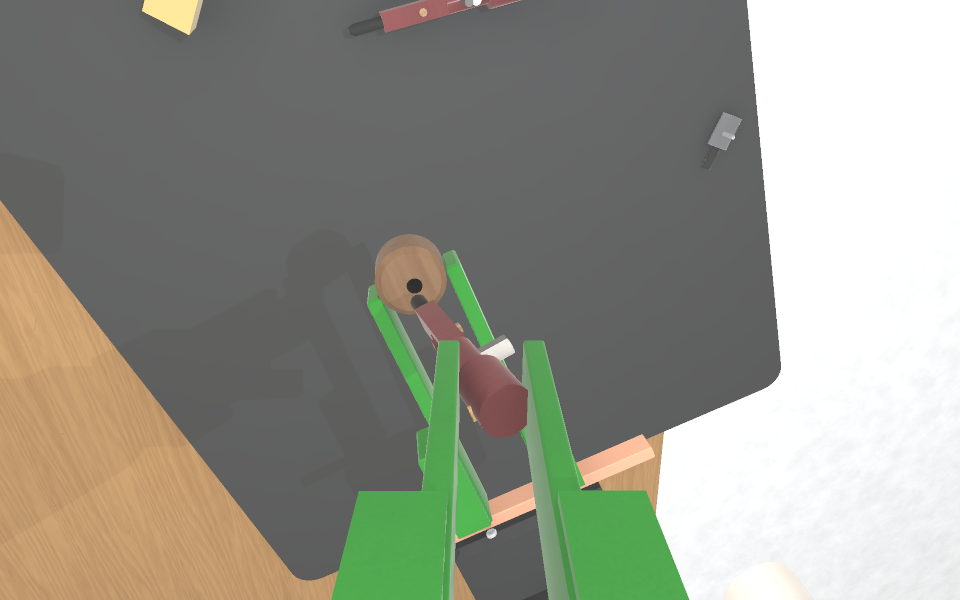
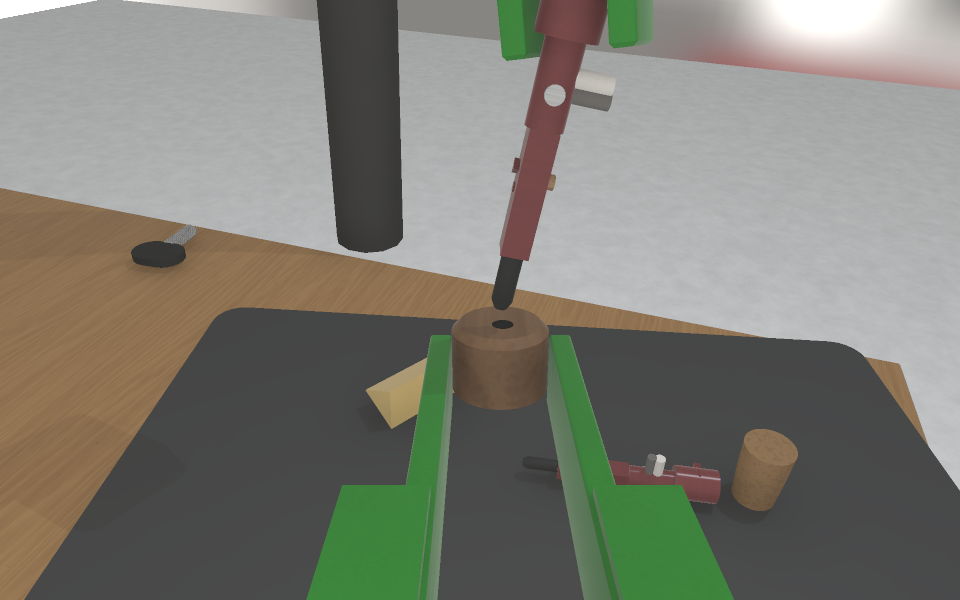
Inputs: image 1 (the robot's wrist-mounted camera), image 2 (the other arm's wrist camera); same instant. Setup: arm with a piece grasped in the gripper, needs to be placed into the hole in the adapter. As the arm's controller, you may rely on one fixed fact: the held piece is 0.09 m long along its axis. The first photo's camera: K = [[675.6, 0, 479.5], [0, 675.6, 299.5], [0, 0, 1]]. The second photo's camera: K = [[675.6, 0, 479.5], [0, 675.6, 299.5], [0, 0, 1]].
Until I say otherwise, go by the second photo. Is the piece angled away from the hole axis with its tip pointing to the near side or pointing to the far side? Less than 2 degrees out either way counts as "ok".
far side

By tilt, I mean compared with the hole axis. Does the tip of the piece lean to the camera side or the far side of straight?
It leans to the far side, by 4°.

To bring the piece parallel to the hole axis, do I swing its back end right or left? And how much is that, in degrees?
left, 12 degrees

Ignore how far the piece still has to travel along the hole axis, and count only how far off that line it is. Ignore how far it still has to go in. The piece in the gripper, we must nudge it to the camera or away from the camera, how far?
Away from the camera, 3.2 mm.

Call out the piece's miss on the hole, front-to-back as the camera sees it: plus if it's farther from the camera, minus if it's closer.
-3.2 mm

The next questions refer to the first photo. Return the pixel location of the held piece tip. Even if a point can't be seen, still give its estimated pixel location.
(416, 299)

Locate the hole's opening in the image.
(414, 286)

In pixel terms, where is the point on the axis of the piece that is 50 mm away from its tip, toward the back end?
(458, 351)

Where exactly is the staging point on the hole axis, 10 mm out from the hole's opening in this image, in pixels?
(415, 294)

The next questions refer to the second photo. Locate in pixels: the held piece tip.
(500, 307)

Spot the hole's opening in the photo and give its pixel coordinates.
(502, 324)

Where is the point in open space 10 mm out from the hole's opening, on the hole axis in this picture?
(503, 291)

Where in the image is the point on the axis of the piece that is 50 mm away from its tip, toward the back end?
(544, 127)

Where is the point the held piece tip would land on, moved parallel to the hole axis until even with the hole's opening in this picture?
(499, 329)

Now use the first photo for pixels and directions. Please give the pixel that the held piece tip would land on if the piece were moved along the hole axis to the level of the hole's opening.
(415, 294)

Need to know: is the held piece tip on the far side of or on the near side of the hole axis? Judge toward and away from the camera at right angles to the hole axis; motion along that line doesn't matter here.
far side
